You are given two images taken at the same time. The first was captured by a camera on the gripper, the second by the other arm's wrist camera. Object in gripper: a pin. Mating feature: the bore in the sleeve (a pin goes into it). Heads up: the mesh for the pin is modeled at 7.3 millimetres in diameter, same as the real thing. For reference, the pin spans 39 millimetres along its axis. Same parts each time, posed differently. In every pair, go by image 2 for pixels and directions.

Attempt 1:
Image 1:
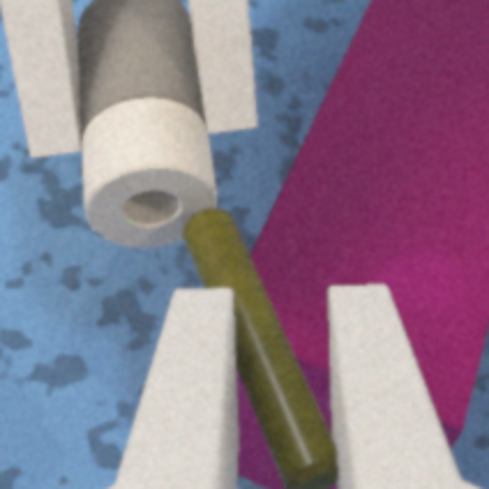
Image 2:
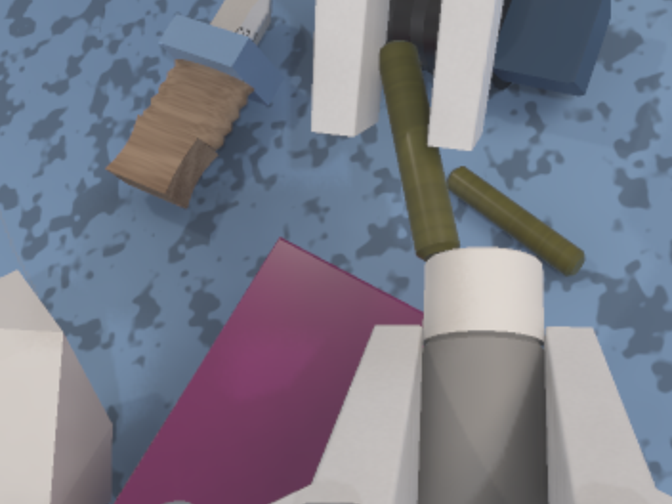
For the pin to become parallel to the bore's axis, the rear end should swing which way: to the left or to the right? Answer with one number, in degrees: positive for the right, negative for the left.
13
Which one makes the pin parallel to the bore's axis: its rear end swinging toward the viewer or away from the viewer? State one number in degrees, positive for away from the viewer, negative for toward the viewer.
-1

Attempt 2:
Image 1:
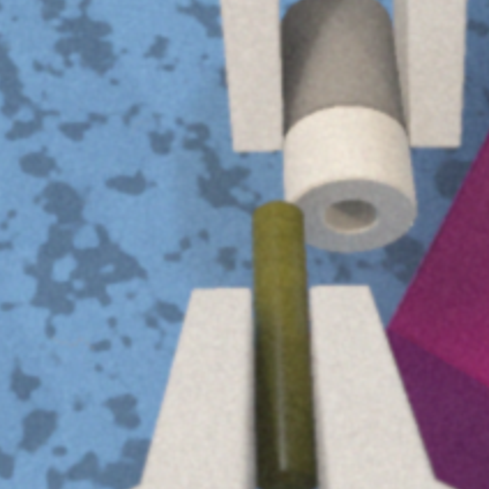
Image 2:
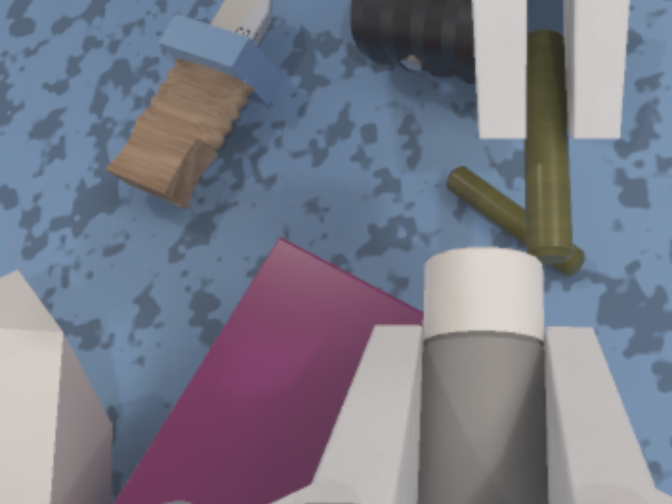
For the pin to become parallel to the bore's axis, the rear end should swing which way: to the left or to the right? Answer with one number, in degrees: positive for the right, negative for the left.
0
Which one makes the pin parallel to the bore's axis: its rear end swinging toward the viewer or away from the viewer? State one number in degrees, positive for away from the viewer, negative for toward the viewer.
2
